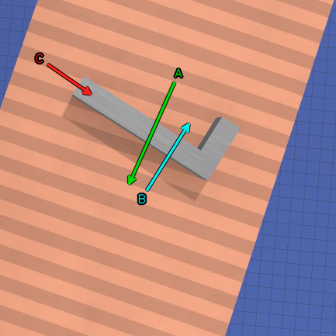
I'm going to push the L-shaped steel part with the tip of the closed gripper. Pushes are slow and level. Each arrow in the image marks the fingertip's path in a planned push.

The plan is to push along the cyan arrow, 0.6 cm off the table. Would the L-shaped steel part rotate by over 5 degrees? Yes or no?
Yes
